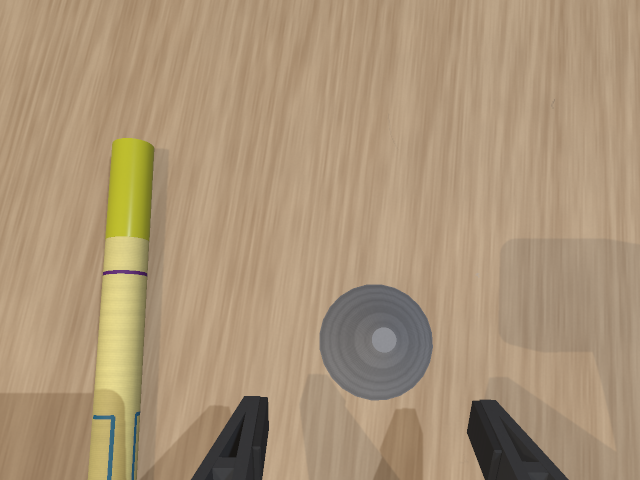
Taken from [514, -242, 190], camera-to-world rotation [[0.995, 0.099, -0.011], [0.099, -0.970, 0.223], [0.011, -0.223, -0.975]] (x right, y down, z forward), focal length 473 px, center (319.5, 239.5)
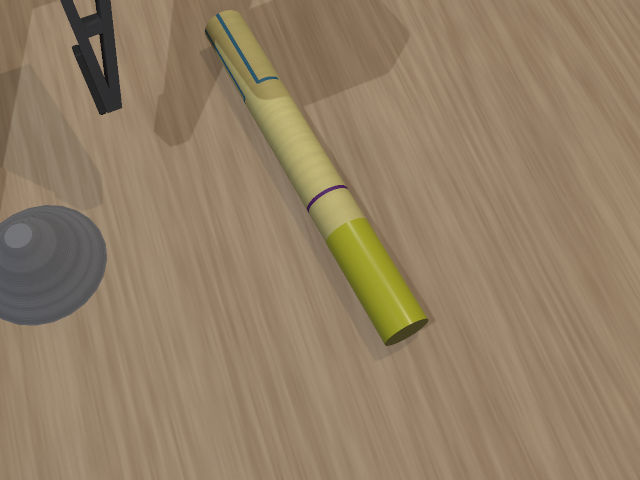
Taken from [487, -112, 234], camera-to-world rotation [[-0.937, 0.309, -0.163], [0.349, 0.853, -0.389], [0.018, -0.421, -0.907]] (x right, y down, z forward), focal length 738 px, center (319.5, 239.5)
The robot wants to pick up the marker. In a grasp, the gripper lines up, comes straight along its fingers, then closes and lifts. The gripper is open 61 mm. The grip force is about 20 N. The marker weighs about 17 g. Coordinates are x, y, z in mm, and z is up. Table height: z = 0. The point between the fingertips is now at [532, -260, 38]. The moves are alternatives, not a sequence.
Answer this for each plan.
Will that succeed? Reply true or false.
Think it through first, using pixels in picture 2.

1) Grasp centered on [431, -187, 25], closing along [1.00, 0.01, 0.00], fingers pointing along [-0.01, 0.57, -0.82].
Open fingertips: [299, 297] and [480, 233]
Their height above the table: 25 mm
Way in: clear.
Between the pads: nothing. They close 6 mm short of it.
Answer: false

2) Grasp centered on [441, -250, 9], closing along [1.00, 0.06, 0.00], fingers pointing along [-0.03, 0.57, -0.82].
Open fingertips: [211, 166] and [368, 109]
Their height above the table: 9 mm
Way in: clear.
The fingers overlap it by 12 mm from their tips.
Width at the pads: 15 mm
Once gripped, the pads press on it about 5° from head-on.
Weight: about 17 g
Center of mass: [306, 165]
The pads can hold that.
Answer: true

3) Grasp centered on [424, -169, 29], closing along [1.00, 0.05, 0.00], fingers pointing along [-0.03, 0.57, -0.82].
Open fingertips: [344, 342] and [527, 266]
Their height above the table: 29 mm
Way in: clear.
Between the pads: nothing. They close 16 mm to the side of it.
Answer: false

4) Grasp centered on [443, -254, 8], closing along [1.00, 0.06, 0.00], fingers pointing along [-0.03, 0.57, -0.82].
Open fingertips: [205, 161] and [361, 105]
Their height above the table: 8 mm
Way in: clear.
The fingers overlap it by 15 mm from their tips.
Width at the pads: 15 mm
Once gripped, the pads press on it about 5° from head-on.
Weight: about 17 g
Center of mass: [306, 165]
The pads can hold that.
Answer: true

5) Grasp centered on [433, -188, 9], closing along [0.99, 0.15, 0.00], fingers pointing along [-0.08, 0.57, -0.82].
Open fingertips: [296, 323] and [456, 241]
Their height above the table: 9 mm
Way in: clear.
The fingers overlap it by 13 mm from their tips.
Width at the pads: 15 mm
Once gripped, the pads press on it head-on.
Weight: about 17 g
Center of mass: [306, 165]
The pads can hold that.
Answer: true
